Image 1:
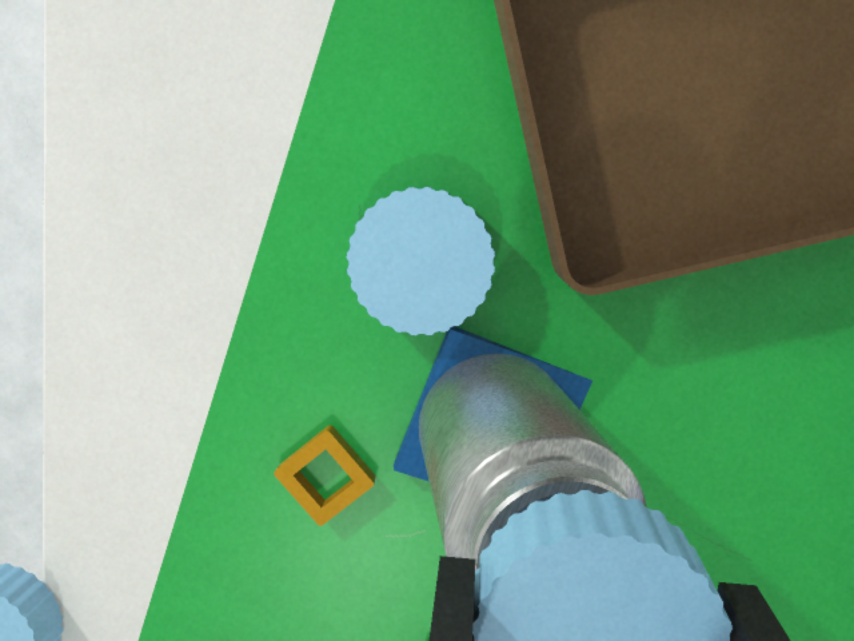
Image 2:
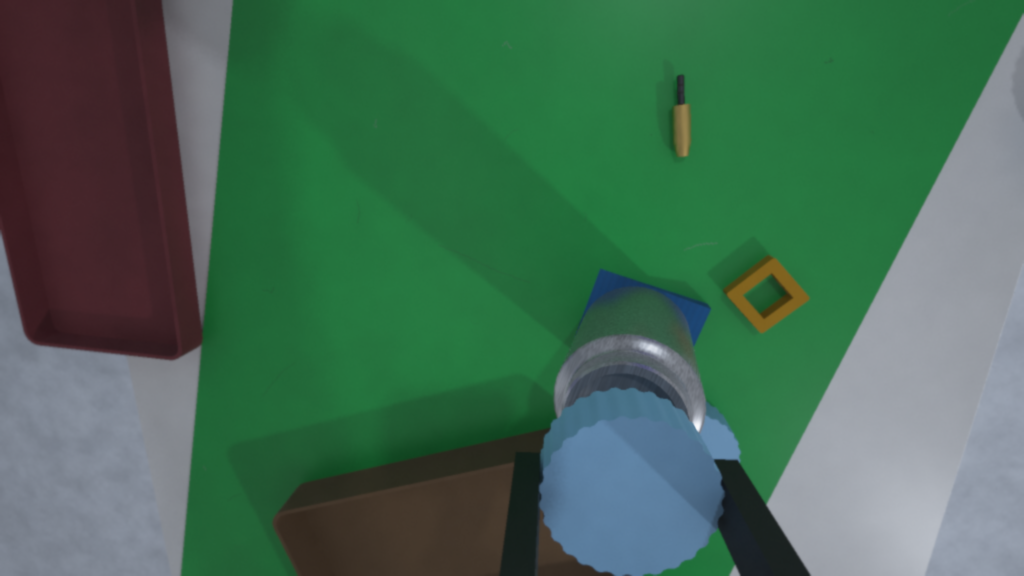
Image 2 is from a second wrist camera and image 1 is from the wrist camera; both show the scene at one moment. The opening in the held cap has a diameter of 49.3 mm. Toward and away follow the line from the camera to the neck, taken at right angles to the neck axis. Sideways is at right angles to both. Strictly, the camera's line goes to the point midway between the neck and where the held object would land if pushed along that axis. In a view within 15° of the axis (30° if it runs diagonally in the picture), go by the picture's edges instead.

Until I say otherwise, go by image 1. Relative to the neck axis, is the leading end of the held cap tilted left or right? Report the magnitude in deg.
right, 9°
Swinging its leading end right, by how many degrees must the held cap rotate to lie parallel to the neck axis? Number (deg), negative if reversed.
-9
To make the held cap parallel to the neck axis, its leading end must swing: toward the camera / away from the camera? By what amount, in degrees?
toward, 5°
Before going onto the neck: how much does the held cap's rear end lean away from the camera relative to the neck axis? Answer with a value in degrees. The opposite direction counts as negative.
-5
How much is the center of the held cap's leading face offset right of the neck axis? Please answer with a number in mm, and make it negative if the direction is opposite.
1.7
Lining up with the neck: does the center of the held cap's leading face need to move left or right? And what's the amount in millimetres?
left, 1.7 mm
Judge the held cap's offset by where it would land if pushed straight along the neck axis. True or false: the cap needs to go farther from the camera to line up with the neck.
True
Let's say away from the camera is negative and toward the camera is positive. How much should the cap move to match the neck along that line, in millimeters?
-3.3 mm
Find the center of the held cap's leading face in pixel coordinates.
[587, 596]
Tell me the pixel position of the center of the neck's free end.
[562, 561]
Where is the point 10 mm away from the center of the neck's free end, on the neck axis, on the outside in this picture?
[573, 583]
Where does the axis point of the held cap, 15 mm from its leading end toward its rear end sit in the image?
[596, 637]
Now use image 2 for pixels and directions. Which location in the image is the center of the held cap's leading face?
[621, 462]
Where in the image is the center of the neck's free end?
[624, 422]
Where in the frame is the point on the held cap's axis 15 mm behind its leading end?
[627, 490]
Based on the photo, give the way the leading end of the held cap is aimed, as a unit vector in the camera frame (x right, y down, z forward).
[0.09, -0.22, 0.97]
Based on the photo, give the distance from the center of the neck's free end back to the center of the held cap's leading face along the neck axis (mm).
20.9 mm
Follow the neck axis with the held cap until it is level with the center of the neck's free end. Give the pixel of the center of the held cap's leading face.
[624, 431]
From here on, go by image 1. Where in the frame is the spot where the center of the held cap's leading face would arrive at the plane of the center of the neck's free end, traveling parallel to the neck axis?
[562, 549]
